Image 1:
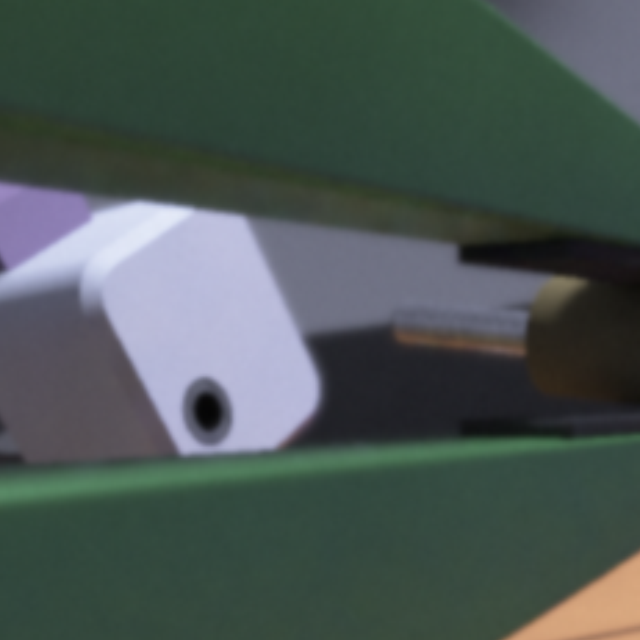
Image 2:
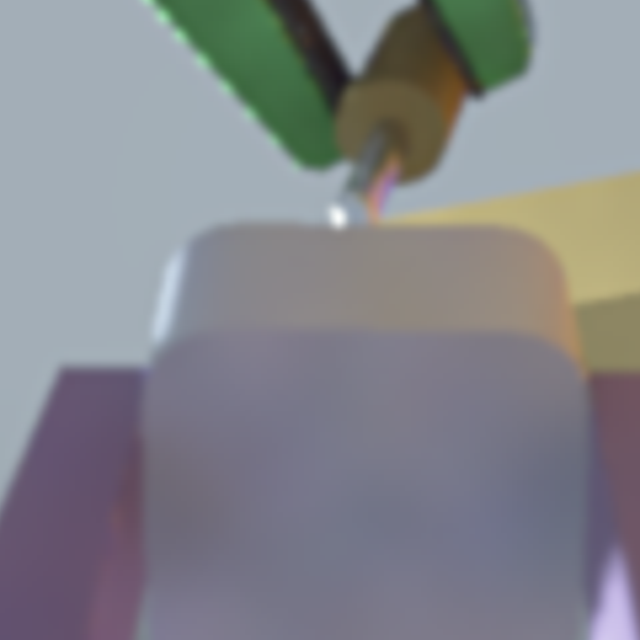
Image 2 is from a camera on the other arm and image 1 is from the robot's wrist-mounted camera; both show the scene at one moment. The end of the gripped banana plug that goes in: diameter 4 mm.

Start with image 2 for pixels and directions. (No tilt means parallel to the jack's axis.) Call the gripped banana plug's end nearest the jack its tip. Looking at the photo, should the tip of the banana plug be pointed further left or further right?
It should be pointed further right.
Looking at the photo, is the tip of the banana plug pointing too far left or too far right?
It's pointing too far left.
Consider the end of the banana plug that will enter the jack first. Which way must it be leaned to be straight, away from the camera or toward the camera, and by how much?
Toward the camera, 5°
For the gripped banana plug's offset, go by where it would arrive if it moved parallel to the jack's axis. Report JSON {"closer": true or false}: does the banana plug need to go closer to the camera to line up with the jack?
{"closer": true}
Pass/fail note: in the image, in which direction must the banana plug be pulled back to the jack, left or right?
Right
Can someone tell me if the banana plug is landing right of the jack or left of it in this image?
It's landing left of it.
